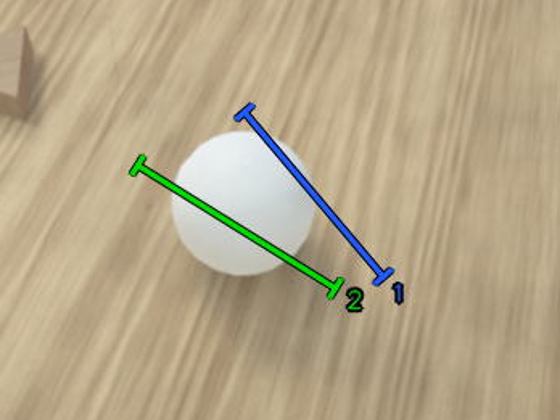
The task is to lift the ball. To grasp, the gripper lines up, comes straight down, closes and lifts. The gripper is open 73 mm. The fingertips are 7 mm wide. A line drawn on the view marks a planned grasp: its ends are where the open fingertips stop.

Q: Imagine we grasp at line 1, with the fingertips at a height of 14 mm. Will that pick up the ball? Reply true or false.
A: false
